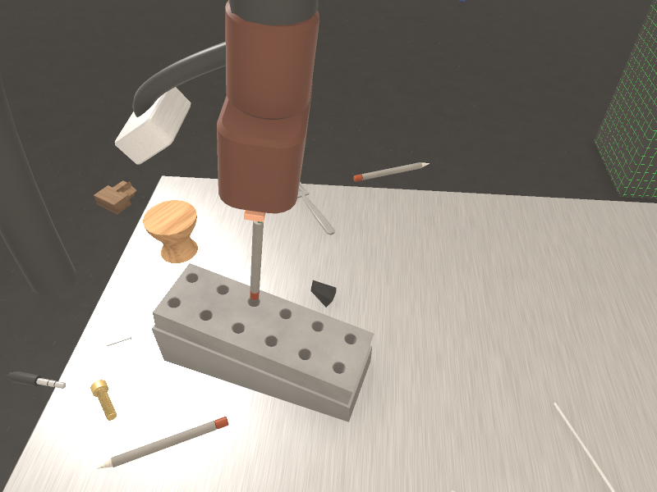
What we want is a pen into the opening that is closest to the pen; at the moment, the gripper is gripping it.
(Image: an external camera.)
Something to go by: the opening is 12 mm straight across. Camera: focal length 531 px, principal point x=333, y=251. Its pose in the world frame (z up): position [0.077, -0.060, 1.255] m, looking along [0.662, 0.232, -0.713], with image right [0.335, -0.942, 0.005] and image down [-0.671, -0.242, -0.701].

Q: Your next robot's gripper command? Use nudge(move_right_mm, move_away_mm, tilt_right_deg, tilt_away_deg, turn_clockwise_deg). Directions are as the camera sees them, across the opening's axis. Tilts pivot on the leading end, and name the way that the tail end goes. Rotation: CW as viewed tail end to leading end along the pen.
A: nudge(0.0, 0.0, 0, 0, 0)
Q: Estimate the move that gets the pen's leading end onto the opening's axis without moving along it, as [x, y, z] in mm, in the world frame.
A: [0.0, 0.0, 0.0]
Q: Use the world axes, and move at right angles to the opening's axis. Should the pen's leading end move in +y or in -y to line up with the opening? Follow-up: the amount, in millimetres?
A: 0 mm
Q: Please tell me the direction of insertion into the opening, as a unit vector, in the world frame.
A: [0.00, 0.14, -0.99]
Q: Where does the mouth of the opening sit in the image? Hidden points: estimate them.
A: x=254, y=301
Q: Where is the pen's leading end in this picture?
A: x=254, y=297
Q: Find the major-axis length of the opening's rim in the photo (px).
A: 12 px
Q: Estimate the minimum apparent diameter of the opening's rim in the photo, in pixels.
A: 10 px
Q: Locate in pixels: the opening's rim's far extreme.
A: x=254, y=296
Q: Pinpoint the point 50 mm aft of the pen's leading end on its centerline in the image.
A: x=256, y=265
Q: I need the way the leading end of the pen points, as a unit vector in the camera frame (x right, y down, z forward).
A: [-0.14, 0.66, 0.74]
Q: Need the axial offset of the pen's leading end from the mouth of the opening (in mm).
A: 8 mm
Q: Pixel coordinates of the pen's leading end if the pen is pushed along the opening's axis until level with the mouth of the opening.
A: x=254, y=301
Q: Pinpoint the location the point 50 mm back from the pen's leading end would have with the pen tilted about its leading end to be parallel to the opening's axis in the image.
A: x=256, y=265
